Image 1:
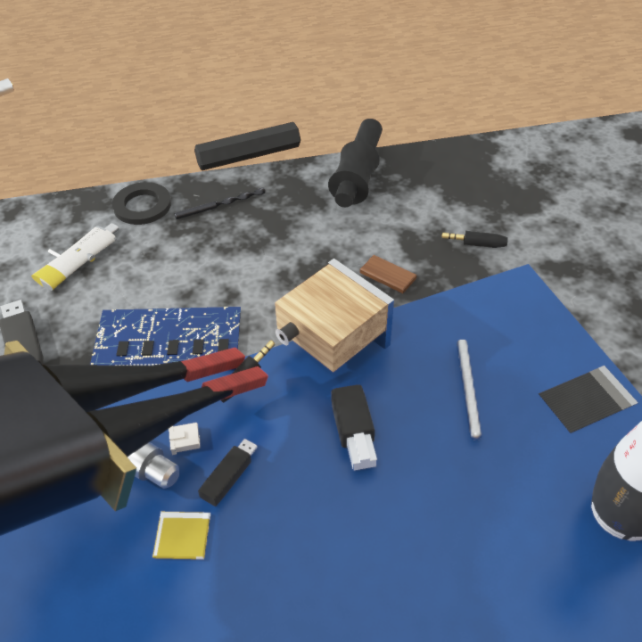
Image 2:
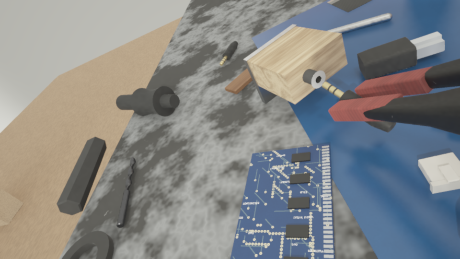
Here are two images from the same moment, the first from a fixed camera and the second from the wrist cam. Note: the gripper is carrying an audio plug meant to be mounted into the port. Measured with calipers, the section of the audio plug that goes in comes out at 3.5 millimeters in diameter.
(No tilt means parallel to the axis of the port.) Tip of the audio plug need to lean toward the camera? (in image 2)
No
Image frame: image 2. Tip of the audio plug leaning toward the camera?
Yes
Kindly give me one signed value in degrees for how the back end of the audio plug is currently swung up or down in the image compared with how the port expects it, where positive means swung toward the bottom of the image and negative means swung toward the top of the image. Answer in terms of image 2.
+11°
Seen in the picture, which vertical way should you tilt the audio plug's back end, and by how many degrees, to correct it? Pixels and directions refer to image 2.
Up, 11°
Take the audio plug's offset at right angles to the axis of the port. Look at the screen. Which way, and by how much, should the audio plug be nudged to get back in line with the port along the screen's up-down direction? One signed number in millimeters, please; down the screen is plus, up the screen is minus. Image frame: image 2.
-1 mm
